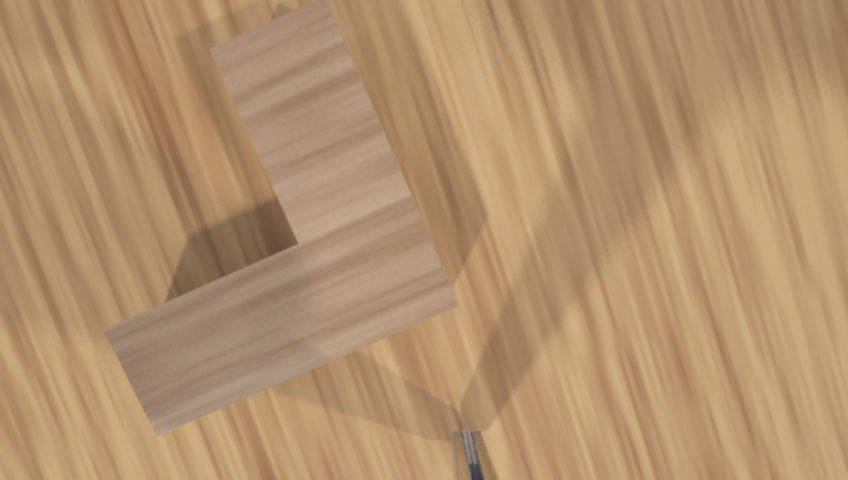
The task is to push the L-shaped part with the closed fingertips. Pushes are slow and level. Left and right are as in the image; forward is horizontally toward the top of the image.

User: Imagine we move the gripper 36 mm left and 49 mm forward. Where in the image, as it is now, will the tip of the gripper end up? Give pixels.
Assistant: (327, 259)

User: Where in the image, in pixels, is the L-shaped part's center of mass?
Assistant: (305, 241)

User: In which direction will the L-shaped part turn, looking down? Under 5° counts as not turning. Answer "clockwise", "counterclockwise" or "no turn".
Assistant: no turn
